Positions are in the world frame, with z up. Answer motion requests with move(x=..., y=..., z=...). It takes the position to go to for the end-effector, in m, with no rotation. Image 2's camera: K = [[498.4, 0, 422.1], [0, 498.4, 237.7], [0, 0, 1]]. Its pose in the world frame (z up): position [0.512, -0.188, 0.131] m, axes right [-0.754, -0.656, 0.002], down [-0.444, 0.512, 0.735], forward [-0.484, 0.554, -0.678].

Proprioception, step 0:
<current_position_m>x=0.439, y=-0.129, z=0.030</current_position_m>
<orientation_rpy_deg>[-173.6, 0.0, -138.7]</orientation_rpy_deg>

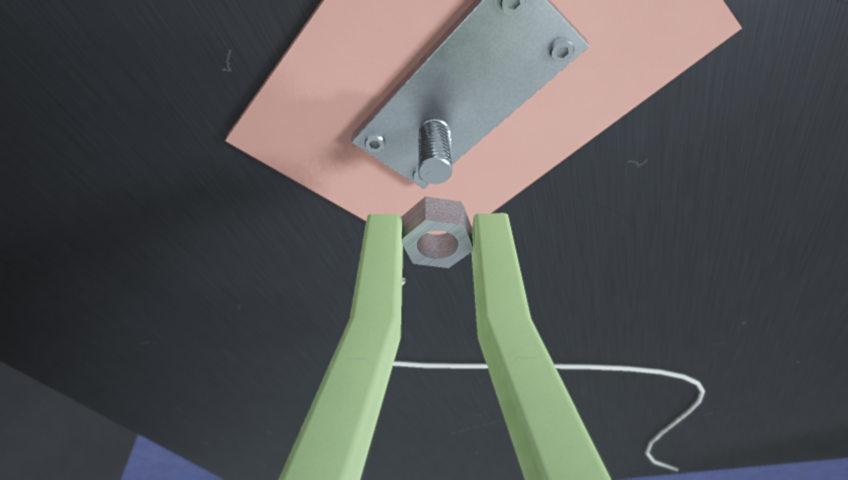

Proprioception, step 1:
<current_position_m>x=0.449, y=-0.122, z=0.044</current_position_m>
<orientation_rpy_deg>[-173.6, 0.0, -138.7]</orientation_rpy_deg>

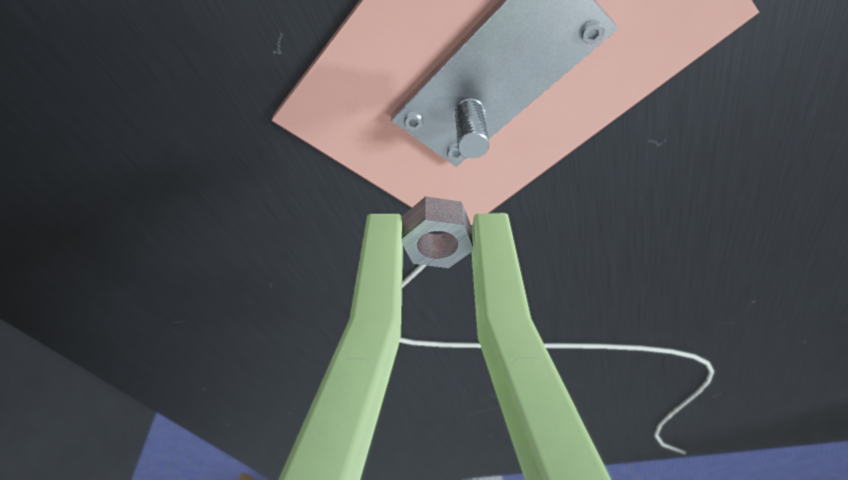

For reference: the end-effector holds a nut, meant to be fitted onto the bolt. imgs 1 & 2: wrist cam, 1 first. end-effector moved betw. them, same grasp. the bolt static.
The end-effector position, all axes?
x=0.449, y=-0.122, z=0.044

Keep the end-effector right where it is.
move(x=0.449, y=-0.122, z=0.044)
